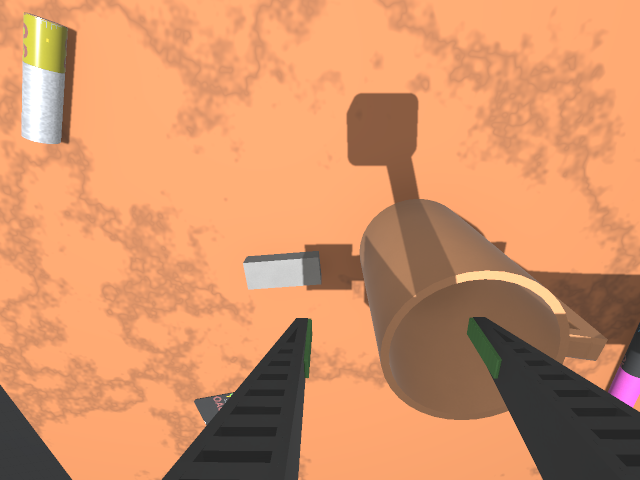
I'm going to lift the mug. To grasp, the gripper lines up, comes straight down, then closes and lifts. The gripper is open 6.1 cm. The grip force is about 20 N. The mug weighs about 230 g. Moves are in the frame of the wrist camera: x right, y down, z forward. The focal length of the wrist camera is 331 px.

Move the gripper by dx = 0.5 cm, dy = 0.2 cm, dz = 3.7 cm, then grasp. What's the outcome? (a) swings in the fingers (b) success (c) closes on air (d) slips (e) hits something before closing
b

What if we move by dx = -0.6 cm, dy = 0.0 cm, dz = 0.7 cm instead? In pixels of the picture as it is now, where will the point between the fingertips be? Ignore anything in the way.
(371, 321)

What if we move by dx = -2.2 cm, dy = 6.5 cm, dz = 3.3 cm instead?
(330, 440)

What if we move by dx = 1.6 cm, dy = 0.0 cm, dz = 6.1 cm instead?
(394, 298)

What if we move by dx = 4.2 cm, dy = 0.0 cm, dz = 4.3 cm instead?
(452, 304)

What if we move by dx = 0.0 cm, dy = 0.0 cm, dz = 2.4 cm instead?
(378, 312)

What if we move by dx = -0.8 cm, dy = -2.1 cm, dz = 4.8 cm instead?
(356, 264)

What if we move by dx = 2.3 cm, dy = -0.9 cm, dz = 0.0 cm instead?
(446, 303)
